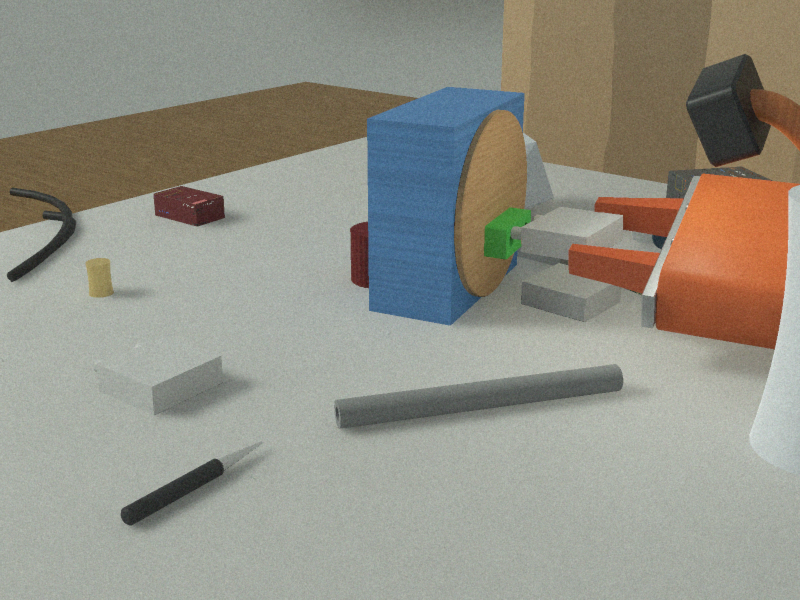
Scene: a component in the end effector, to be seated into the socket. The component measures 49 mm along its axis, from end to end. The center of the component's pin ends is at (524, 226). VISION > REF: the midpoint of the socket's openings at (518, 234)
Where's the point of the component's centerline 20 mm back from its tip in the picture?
(556, 231)
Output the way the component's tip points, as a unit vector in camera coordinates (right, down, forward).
[-0.78, -0.17, 0.60]
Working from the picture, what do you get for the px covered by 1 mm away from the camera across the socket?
0.5
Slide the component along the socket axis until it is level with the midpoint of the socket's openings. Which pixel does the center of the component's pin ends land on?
(518, 225)
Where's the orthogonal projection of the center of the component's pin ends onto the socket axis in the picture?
(524, 235)
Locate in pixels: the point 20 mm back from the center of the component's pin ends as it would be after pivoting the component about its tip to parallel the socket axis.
(559, 231)
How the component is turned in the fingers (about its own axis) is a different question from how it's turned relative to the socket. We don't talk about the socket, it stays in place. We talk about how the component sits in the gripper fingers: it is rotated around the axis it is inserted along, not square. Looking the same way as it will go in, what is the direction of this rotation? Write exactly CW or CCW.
CW
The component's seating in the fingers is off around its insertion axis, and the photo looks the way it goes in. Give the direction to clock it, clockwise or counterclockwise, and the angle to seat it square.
counterclockwise, 13.2°
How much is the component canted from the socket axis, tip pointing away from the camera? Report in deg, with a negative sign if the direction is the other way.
13.5
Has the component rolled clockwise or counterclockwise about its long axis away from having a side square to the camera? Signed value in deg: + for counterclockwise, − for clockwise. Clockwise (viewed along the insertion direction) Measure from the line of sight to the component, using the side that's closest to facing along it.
20.8
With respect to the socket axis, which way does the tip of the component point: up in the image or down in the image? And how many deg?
Up, 0.9°
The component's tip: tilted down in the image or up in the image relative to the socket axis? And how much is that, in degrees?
Up, 0.9°
